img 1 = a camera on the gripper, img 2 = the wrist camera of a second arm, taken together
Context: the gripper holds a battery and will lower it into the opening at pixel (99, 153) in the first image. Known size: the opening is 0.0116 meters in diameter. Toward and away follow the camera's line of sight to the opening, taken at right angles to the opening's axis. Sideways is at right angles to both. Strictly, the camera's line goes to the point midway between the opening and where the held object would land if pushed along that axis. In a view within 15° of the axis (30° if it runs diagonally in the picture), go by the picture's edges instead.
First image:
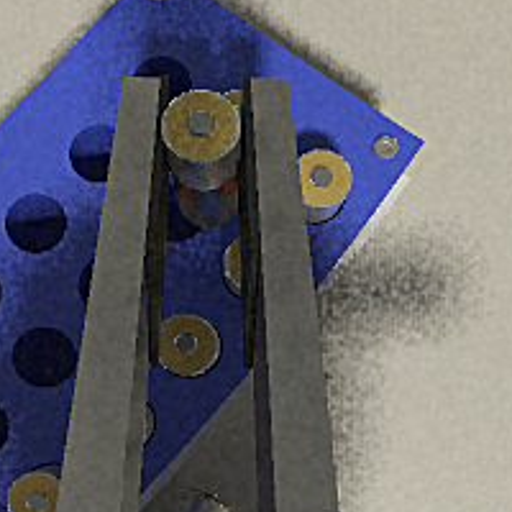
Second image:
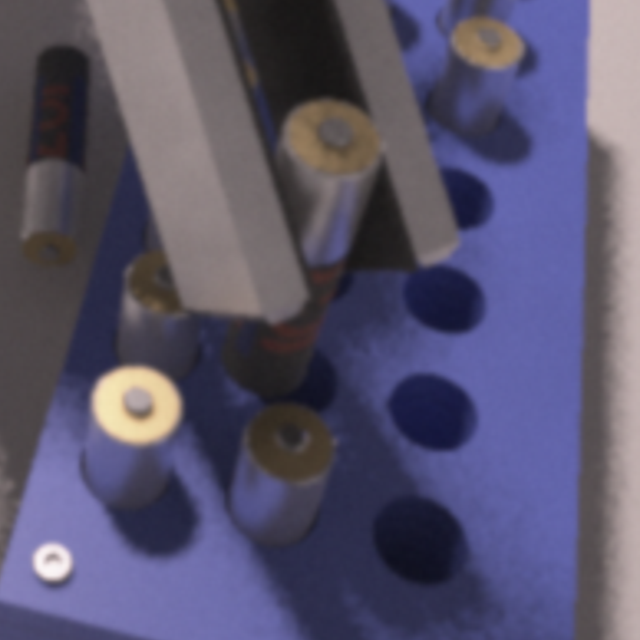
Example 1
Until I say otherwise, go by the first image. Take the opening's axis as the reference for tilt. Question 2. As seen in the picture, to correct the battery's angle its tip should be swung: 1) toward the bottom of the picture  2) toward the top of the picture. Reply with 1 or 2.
2
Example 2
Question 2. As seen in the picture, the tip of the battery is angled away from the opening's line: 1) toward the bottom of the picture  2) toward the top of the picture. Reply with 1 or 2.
1
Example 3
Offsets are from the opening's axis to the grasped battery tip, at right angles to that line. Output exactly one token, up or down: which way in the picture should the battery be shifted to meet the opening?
up
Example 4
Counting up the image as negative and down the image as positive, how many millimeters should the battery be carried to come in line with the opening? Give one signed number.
-11 mm
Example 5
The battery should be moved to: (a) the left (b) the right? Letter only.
a
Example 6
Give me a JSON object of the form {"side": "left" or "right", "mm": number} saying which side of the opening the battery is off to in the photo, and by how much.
{"side": "right", "mm": 21}
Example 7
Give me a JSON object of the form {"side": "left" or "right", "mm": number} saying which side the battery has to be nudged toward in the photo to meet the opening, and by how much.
{"side": "left", "mm": 21}
